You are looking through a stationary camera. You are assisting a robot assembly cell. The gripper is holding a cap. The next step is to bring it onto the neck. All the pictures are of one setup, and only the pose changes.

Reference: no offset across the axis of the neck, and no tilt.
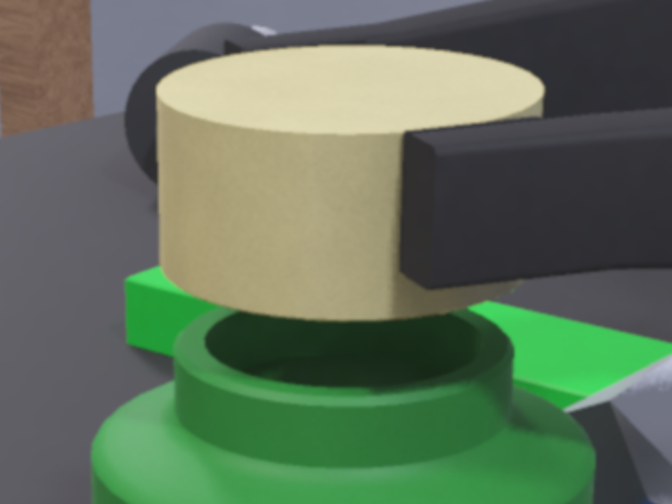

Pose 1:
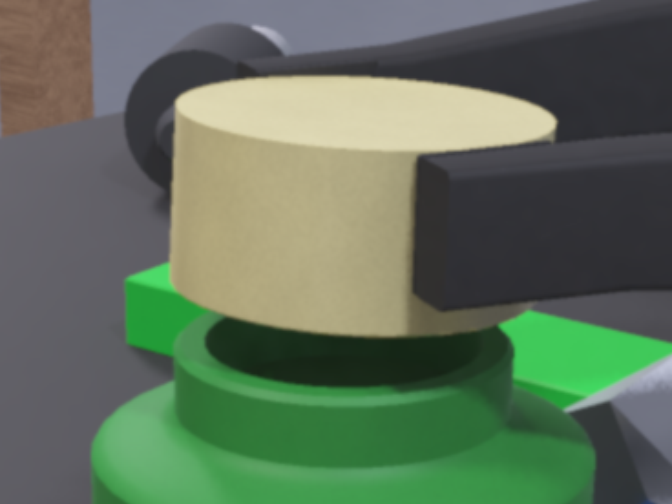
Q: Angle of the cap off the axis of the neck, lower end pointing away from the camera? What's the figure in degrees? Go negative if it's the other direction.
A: -3
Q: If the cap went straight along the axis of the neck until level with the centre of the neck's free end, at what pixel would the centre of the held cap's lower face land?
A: [350, 334]

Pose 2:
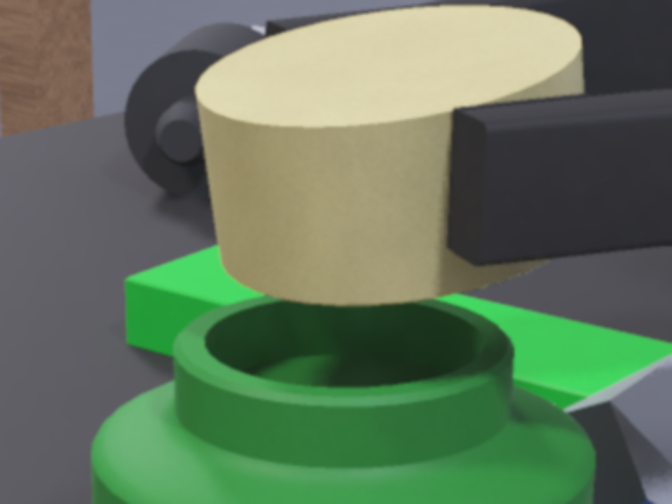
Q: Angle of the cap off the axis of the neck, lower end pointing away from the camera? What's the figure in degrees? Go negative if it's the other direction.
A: +4
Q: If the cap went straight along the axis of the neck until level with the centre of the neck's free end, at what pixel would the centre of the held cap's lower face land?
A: [399, 330]

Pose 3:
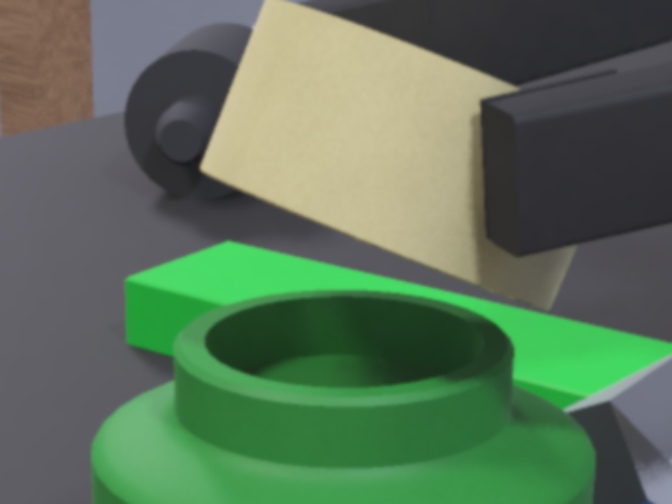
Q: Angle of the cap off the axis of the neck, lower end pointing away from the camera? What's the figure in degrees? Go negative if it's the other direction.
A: -15
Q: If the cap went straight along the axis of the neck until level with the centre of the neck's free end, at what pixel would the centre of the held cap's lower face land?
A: [371, 344]

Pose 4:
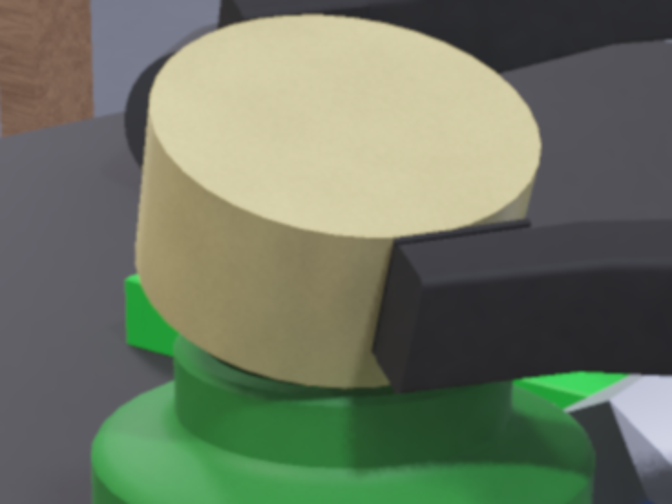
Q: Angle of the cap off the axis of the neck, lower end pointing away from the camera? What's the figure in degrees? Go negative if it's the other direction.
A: +19
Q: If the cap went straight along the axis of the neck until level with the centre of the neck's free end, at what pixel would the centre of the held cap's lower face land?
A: [318, 340]

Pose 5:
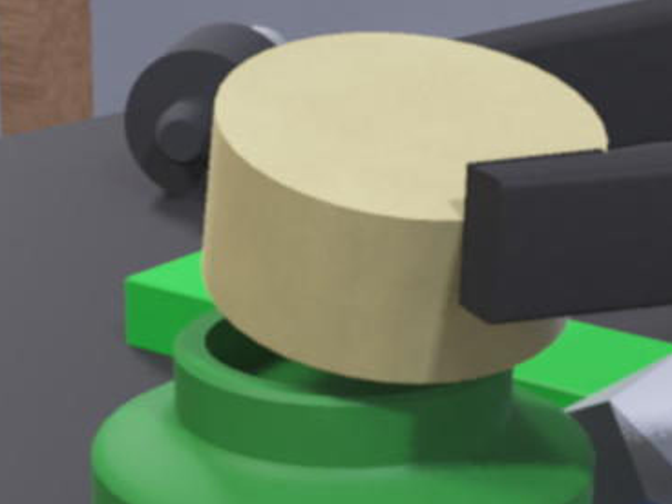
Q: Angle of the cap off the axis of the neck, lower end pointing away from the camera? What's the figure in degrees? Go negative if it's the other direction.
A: +14
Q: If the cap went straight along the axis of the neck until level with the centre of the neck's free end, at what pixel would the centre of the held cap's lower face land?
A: [384, 343]

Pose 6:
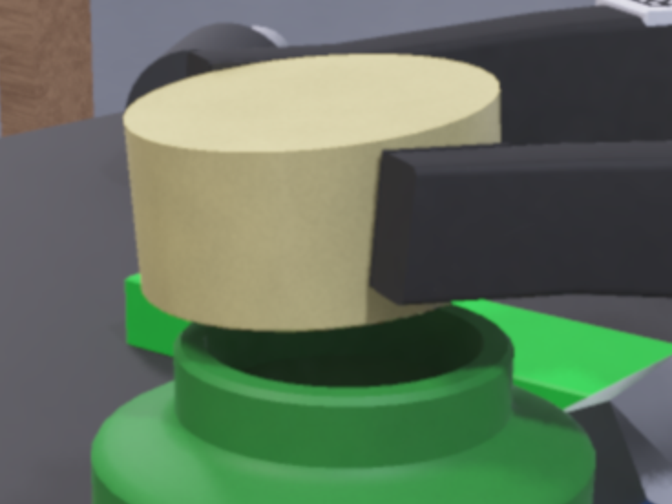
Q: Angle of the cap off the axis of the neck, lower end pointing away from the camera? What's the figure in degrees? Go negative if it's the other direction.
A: +1
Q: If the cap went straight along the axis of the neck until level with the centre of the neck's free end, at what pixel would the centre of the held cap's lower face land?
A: [319, 323]

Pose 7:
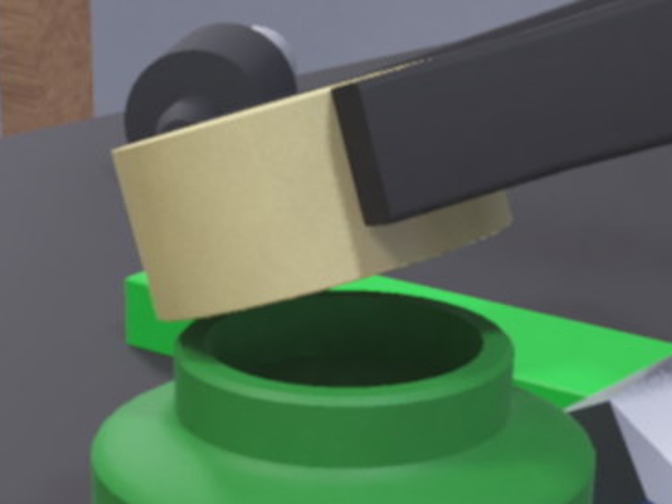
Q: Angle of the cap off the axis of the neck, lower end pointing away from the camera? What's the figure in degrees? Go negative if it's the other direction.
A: -12
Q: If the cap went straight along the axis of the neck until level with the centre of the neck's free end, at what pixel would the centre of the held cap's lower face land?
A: [331, 328]
